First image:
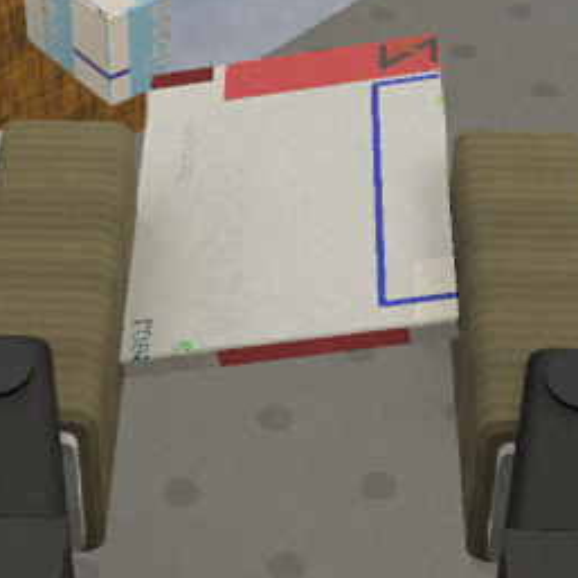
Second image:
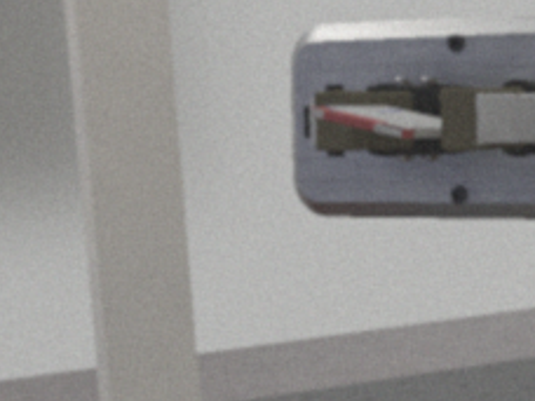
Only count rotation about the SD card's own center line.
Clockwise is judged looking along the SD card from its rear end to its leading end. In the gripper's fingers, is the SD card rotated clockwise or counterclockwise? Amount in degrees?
counterclockwise, 12 degrees

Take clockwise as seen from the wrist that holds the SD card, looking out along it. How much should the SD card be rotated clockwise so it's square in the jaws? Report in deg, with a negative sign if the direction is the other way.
+12

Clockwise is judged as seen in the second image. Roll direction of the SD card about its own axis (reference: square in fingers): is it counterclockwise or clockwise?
clockwise

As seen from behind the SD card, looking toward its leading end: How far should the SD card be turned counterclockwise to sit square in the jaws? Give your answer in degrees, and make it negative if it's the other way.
-12
